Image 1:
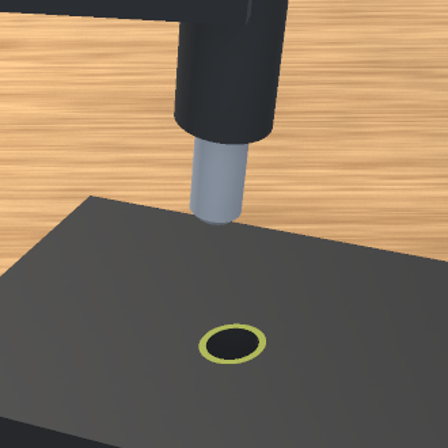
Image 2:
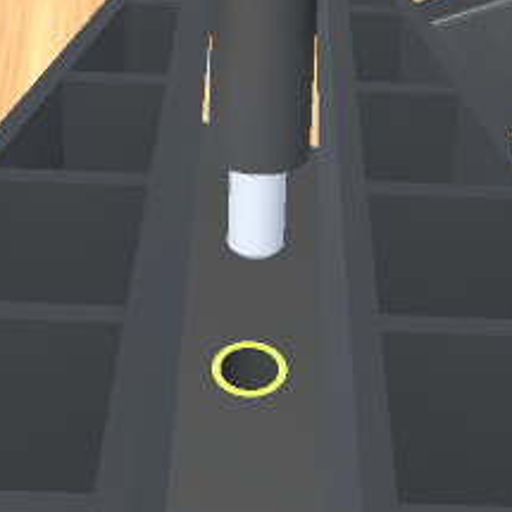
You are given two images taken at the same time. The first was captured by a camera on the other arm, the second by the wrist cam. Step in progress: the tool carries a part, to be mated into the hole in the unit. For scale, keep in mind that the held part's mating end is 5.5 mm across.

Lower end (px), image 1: (214,215)
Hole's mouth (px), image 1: (232,343)
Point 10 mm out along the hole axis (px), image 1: (223,270)
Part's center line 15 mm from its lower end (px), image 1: (227,82)
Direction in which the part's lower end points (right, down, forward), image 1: [-0.16, 0.72, 0.67]
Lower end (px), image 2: (255,249)
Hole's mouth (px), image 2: (249,368)
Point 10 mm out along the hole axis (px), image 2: (252,299)
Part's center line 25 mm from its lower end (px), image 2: (264,17)
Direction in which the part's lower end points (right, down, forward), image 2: [-0.04, 0.91, 0.42]
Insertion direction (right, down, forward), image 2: [-0.05, 0.81, 0.59]
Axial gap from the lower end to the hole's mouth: 16.9 mm
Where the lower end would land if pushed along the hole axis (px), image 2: (249,369)
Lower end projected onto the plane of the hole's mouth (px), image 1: (231,343)

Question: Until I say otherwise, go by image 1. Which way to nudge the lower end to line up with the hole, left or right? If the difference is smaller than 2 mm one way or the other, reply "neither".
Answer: neither

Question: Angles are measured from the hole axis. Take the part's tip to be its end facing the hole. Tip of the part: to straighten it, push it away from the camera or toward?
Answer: Toward

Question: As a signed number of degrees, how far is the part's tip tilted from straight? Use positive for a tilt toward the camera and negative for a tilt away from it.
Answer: -2°

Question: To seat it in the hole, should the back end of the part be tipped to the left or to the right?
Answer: left

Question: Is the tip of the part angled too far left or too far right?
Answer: Too far left

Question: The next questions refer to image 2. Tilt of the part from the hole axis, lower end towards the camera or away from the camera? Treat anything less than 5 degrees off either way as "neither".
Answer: Towards

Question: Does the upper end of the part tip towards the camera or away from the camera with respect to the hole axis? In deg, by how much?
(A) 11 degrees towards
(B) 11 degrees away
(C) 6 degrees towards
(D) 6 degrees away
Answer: B

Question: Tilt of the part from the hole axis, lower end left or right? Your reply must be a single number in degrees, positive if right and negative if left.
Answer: 1
